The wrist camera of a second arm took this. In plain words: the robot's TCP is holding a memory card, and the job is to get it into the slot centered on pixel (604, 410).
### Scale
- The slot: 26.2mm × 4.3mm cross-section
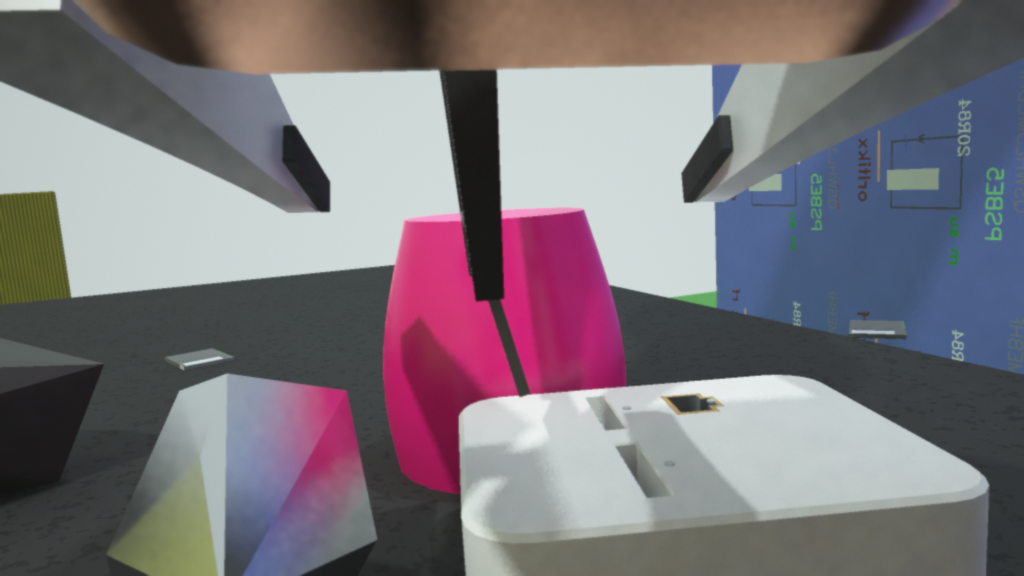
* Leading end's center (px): (518,376)
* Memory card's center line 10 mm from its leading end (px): (502,327)
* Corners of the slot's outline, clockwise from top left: (585,395), (602,394), (626,428), (606,429)
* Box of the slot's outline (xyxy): [585, 394, 626, 429]
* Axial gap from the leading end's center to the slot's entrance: 17.1 mm
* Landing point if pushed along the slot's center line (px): (523,463)
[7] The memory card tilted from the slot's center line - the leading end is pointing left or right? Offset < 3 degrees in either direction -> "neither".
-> Right
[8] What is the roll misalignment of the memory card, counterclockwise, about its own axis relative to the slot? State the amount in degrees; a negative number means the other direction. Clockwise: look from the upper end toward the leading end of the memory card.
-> 1
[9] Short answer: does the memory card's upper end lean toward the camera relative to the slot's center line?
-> Yes
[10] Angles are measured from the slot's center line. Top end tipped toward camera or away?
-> toward
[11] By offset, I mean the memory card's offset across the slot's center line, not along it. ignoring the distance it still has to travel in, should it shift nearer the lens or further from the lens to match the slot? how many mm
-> further from the lens, 30.5 mm
